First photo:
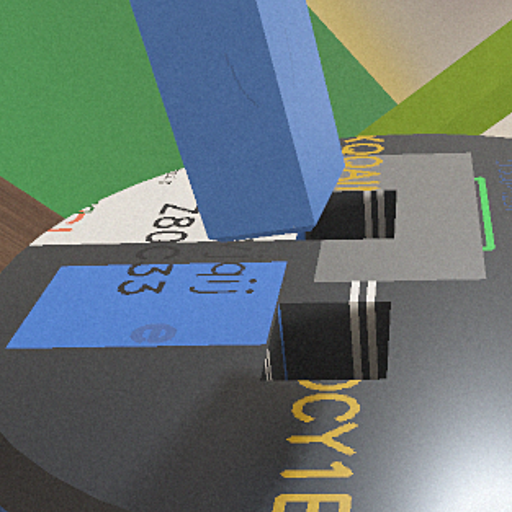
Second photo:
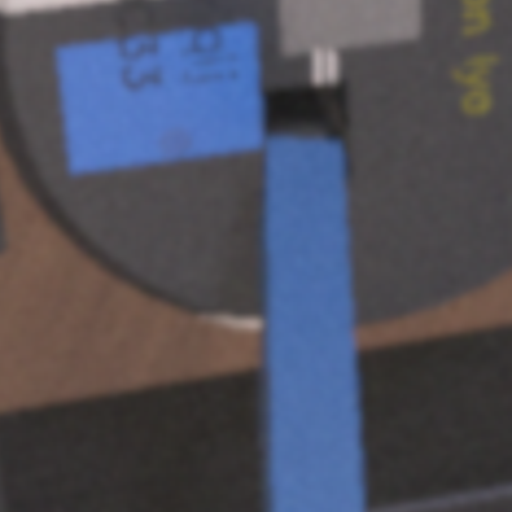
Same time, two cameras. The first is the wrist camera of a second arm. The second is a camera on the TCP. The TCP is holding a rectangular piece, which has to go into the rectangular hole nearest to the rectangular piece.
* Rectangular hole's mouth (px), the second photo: [307, 135]
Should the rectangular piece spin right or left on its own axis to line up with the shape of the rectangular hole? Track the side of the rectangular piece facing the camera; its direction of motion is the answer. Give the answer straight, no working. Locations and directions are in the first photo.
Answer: Right
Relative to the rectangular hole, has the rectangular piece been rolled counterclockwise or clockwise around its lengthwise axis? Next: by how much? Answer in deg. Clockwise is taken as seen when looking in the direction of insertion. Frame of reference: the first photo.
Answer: Clockwise, 7.5 degrees
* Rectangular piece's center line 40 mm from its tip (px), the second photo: [310, 486]
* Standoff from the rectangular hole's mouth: 8 mm
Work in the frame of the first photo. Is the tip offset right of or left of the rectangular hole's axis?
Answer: Left
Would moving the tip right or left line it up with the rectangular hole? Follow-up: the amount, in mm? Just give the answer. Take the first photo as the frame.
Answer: Right, 2 mm
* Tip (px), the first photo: [282, 209]
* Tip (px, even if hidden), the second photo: [299, 181]
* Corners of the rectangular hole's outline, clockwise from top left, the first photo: [279, 303], [391, 301], [386, 379], [259, 381]
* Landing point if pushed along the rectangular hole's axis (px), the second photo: [281, 132]
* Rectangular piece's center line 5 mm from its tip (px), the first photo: [257, 119]
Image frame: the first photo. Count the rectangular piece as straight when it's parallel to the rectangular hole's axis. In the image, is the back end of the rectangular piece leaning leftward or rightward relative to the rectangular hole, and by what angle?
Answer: Leftward, 9.6°
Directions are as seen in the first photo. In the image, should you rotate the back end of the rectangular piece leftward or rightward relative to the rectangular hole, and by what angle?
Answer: Rightward, 9.6°
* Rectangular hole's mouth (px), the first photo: [329, 338]
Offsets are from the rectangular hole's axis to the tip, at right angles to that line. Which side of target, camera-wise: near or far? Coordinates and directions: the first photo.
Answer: Far.
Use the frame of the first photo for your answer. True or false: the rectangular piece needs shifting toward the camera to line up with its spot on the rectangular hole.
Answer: True
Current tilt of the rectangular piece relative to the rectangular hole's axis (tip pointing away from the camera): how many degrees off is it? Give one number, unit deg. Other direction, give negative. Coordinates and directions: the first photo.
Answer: -1.4
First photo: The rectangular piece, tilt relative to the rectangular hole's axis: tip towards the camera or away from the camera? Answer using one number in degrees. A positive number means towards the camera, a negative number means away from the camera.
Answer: 1.4
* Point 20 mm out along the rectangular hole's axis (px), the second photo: [358, 264]
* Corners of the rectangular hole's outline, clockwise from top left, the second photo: [261, 90], [347, 79], [351, 178], [267, 190]
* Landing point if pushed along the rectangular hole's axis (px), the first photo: [294, 334]
